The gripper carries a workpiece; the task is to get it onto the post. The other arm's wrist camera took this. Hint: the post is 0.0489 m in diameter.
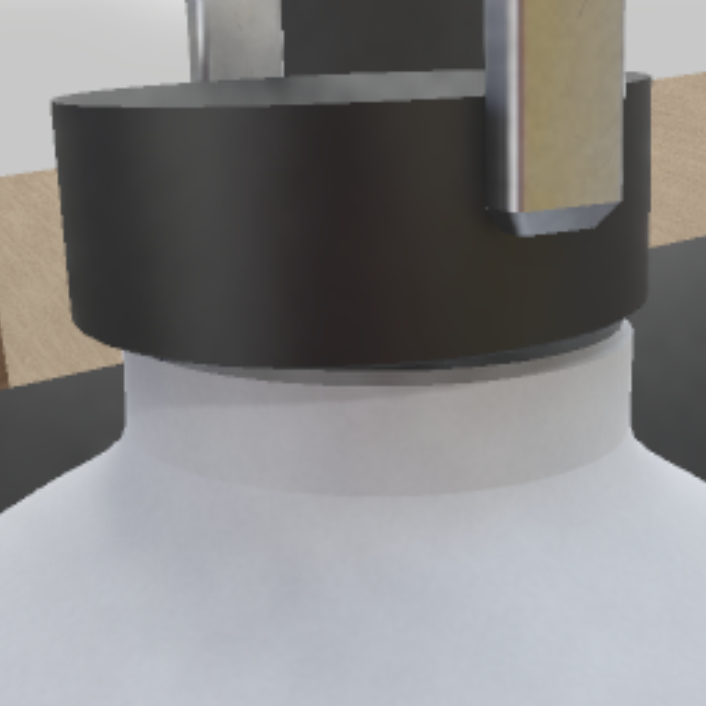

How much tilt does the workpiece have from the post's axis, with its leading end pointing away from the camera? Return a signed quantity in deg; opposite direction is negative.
1.3
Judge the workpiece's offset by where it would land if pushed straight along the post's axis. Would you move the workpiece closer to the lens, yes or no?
No
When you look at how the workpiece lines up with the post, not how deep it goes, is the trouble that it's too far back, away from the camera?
No
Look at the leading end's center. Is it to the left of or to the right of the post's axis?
Left
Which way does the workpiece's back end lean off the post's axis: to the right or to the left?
Left
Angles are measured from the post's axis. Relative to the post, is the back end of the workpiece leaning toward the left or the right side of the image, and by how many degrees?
Toward the left side, 2.2 degrees
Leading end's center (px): (360, 293)
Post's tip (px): (377, 311)
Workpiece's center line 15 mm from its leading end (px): (353, 135)
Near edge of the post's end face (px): (379, 371)
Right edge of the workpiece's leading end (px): (641, 282)
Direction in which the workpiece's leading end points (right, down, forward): [0.04, 0.97, 0.23]
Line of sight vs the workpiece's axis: 77.9°
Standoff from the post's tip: 2.2 mm
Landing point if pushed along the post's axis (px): (360, 316)
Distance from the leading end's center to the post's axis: 2.9 mm
